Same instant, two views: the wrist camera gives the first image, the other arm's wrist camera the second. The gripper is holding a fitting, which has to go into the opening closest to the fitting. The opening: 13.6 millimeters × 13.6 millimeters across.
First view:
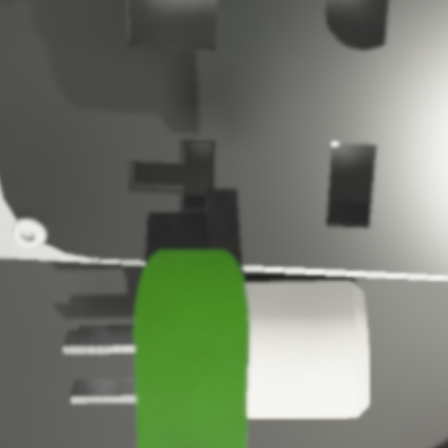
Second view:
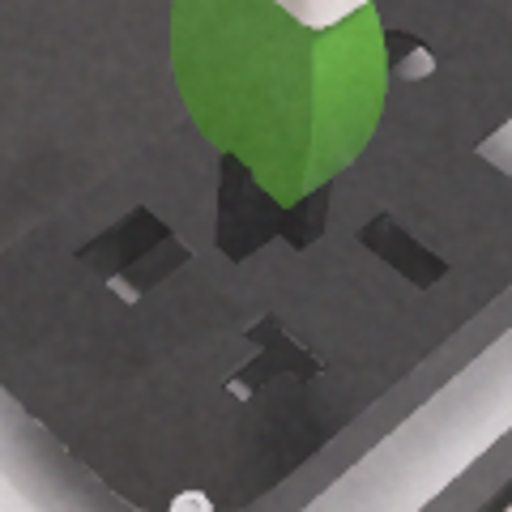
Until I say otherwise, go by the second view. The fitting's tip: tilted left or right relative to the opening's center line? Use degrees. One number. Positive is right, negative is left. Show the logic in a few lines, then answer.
Tip at (258, 232)
30 mm back along its center line: (273, 96)
If it were straight, that would be at (240, 90)
The difference has a component of 31.6 px right
At about 7.69 px/mm, that's 31.6 / 7.69 = 4.1 mm
Its rear end leans asin(4.1 / 30) = 8° that way, so its tip points left
So: -8

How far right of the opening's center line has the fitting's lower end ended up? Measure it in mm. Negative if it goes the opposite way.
1.7

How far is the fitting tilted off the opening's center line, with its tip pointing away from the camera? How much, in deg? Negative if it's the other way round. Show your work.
If it were straight, the fitting would be seen about 38° from end-on
It's seen about 36° from end-on
Its rear end leans 38 - 36 = 2° towards the camera, so its tip points away from the camera
So: 2

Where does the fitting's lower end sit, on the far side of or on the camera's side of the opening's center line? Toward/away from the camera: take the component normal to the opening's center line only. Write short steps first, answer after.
The second view: tip at (258, 232), opening at (264, 363)
The first view: tip at (192, 223), opening at (171, 178)
Let g be the gap along the axis, d the offset away from the second view's camera, and s the offset to the right in the second view
s ≈ 1.7 mm
In the second view it looks 19.0 mm out along the axis: 0.56 g + 0.83 d - 0.01 s = 19.0
In the first view it looks 5.9 mm out along the axis: 0.45 g - 0.8 d + 0.39 s = 5.9
Solving: g = 23.8 mm, d = 6.8 mm
So: far side

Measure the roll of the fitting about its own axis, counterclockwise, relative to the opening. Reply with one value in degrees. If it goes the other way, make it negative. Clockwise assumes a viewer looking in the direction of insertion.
0

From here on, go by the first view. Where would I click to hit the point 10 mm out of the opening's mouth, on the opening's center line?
(165, 205)

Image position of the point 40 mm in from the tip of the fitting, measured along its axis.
(192, 421)

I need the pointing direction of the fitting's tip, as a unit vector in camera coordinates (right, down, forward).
[0.00, -0.53, 0.85]

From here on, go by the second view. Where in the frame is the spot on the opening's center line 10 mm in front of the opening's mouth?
(259, 326)

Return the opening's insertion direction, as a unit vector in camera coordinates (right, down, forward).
[0.02, 0.56, 0.83]

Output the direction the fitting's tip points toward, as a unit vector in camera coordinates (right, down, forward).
[-0.13, 0.54, 0.83]

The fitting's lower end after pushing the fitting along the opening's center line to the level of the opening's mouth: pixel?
(270, 326)

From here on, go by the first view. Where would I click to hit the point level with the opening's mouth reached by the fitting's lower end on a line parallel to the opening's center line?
(203, 156)
